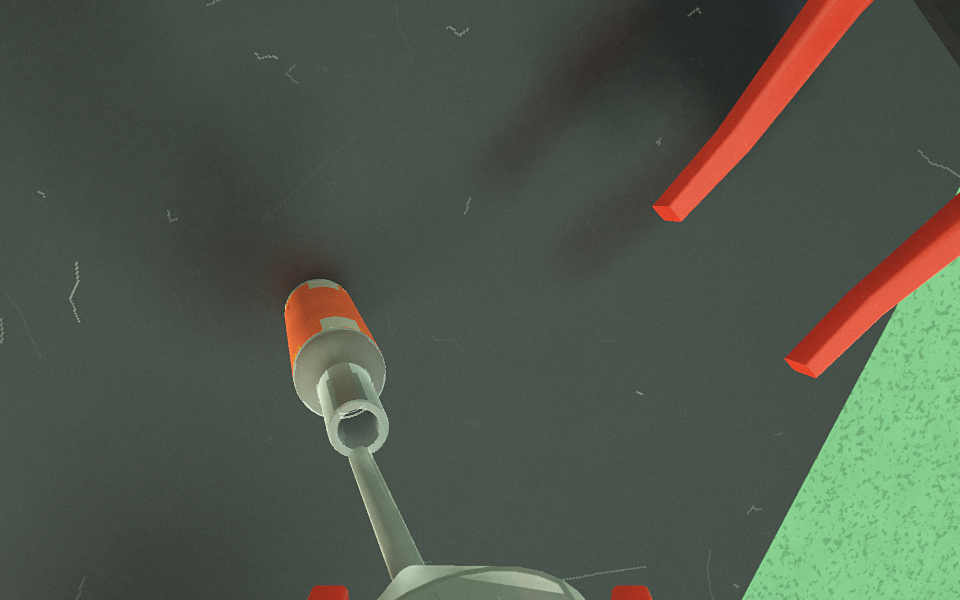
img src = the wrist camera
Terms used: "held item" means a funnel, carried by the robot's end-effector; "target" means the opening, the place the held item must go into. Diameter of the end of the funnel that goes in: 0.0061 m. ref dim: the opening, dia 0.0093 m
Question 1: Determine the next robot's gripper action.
Swing the funnel's tail end 3° left and 9° towards the camera, pivoting on its tip. Move the funnel 2 mm right and 5 mm towards the camera. Then push it straight in.
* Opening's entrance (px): (358, 429)
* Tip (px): (360, 456)
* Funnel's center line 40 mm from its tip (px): (408, 573)
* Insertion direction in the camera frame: [-0.26, -0.19, 0.95]
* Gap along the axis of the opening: 4 mm
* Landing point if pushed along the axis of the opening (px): (358, 450)
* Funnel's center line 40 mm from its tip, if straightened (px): (388, 548)
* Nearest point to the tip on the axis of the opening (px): (360, 435)
